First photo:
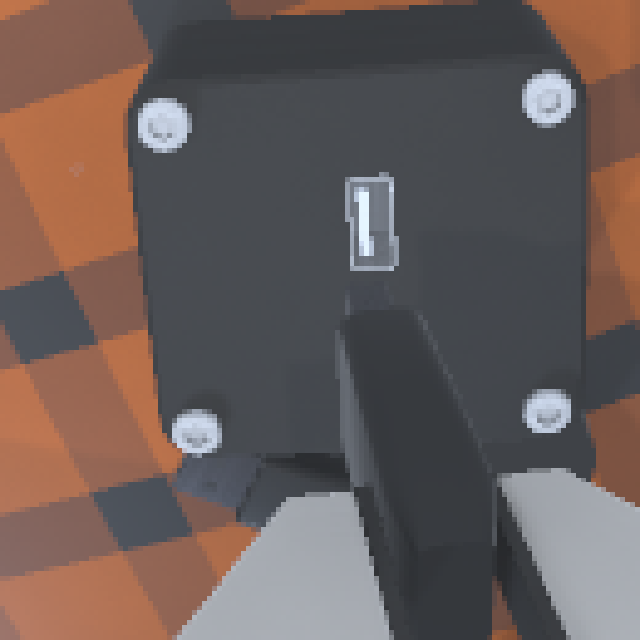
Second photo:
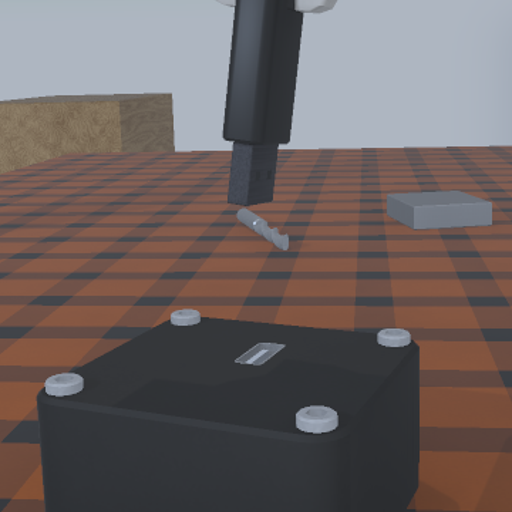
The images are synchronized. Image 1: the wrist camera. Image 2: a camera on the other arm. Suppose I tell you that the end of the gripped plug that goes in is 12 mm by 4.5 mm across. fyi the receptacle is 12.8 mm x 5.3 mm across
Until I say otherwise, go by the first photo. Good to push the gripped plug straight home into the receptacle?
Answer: No. Tilt the gripped plug's tail end 6.6° to the left and 3.8° away from the viewer, pivoting on its tip. Move the gripped plug 1.4 mm to the right and 0.5 mm away from the viewer. Then guide it straight in.
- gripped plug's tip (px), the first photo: (365, 332)
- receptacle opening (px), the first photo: (371, 224)
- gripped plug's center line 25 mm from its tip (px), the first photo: (401, 440)
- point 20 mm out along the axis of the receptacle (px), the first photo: (376, 291)
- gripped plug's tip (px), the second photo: (250, 202)
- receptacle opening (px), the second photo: (260, 353)
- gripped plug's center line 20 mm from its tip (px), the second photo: (260, 101)
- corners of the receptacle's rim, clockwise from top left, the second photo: (235, 361), (261, 342), (284, 345), (259, 364)
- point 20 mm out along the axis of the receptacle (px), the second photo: (257, 256)
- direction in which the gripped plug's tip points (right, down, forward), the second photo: [-0.10, 0.98, 0.16]
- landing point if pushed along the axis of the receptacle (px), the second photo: (254, 351)
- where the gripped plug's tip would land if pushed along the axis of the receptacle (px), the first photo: (360, 221)
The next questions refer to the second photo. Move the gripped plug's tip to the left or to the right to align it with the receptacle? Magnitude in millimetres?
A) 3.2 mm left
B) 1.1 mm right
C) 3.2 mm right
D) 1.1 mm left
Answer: B
